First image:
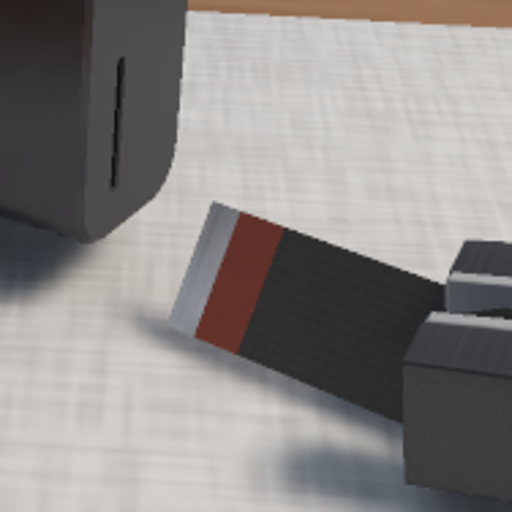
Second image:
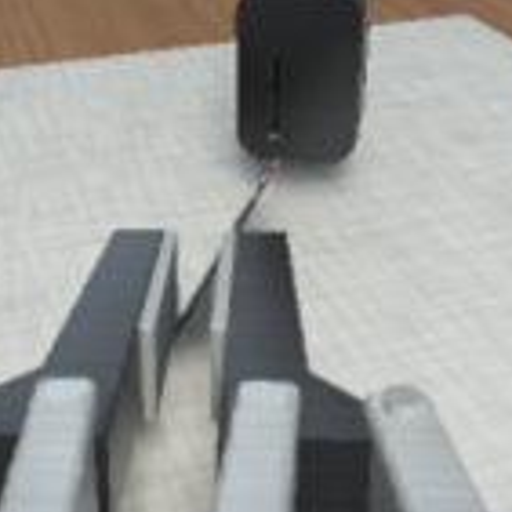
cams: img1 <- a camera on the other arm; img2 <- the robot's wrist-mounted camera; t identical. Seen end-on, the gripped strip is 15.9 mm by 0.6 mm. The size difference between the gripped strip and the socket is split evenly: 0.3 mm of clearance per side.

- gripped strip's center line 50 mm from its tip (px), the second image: (173, 338)
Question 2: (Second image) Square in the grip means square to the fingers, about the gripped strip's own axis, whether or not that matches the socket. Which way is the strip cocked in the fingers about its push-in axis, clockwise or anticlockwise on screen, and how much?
clockwise, 30°
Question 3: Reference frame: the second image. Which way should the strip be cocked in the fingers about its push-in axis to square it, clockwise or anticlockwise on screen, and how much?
anticlockwise, 30°
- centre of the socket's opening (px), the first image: (117, 125)
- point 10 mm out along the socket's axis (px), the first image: (193, 145)
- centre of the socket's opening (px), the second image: (274, 97)
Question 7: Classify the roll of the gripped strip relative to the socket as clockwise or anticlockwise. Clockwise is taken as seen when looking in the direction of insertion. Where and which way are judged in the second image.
clockwise
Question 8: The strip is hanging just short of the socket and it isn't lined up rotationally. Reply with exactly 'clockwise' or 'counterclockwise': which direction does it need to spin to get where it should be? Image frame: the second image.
counterclockwise
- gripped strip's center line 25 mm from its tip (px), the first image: (375, 335)
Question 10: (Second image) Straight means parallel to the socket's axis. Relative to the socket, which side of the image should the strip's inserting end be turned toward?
Left
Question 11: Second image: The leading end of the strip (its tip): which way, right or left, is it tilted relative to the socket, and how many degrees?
Right, 8°
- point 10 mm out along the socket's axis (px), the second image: (268, 118)
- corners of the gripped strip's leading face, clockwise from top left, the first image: (212, 201), (214, 202), (168, 325), (166, 324)
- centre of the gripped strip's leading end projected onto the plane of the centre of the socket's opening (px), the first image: (105, 237)
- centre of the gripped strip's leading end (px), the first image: (190, 263)
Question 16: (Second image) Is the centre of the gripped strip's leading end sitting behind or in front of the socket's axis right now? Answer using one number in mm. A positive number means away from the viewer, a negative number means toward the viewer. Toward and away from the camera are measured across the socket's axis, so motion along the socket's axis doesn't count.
14.4
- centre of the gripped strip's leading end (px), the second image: (259, 187)
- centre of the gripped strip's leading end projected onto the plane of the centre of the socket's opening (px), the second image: (266, 160)
